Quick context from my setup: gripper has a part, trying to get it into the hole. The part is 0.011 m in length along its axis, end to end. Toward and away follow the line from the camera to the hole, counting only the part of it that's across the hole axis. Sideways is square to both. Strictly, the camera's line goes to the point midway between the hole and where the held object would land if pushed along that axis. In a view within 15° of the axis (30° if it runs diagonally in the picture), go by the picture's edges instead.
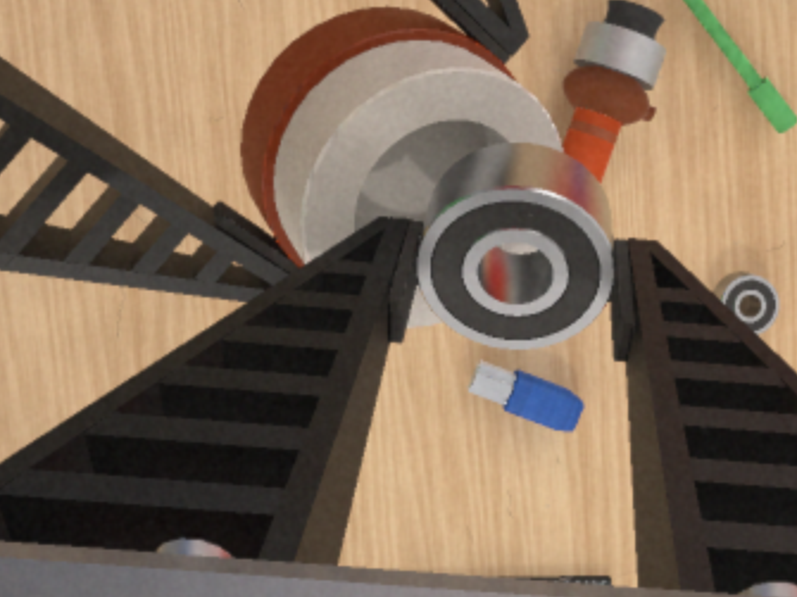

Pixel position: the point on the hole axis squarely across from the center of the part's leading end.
(468, 231)
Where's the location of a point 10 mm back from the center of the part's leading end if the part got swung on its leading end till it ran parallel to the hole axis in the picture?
(558, 260)
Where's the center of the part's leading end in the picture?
(519, 225)
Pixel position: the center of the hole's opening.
(443, 206)
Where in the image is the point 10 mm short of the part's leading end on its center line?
(515, 268)
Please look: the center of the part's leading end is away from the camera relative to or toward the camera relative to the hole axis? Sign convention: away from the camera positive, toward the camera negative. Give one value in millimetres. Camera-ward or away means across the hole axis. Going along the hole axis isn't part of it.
5
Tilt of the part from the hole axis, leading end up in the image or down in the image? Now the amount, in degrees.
Up, 26 degrees
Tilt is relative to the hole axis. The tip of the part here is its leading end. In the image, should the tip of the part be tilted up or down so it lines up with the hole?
down
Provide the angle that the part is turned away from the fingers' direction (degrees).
0 degrees
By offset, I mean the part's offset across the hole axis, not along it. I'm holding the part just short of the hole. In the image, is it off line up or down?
up
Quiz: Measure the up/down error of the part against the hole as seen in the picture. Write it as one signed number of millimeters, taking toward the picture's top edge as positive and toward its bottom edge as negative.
+5 mm
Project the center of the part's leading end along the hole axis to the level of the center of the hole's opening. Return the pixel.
(493, 201)
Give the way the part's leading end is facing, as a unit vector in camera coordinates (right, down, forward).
[0.01, -0.54, 0.84]
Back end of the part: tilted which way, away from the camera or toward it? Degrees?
Toward the camera, 19°
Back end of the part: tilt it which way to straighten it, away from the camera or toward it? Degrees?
Away from the camera, 19°
